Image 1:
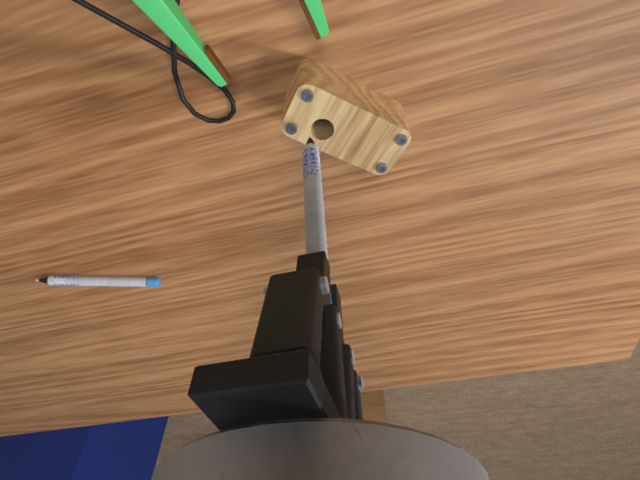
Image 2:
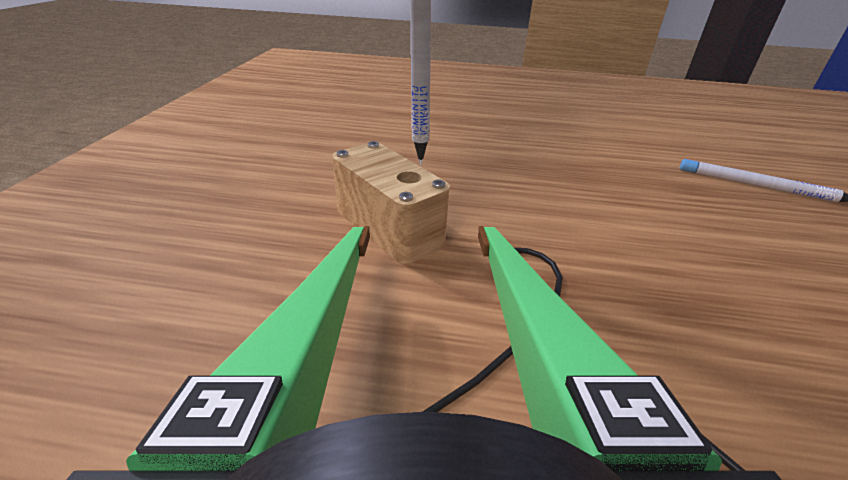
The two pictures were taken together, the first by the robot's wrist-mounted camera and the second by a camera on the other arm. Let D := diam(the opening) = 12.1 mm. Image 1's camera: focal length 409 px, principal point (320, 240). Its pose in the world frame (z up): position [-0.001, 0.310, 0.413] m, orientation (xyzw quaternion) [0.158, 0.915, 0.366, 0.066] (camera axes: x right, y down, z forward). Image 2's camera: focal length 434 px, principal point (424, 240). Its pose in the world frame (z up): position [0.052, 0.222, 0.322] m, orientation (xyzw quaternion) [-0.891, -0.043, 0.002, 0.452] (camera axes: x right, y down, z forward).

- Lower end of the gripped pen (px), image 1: (309, 136)
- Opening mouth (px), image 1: (322, 129)
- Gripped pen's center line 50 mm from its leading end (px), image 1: (313, 201)
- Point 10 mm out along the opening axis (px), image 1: (322, 139)
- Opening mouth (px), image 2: (409, 177)
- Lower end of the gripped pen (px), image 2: (420, 164)
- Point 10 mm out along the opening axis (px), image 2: (409, 158)
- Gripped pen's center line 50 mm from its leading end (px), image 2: (420, 49)
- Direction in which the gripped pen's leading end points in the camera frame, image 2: [0.00, 0.83, 0.55]
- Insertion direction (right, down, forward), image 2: [-0.04, 0.81, 0.59]
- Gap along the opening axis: 8.4 mm
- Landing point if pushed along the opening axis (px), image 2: (420, 180)
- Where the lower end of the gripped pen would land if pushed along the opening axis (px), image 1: (310, 128)
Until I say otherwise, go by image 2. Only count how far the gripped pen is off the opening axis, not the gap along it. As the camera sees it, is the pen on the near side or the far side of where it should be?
the near side
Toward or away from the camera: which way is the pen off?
Toward the camera
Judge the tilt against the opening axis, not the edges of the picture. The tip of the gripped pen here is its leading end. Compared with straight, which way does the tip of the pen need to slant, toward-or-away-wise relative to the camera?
Away from the camera
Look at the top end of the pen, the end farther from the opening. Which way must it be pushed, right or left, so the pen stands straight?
Right
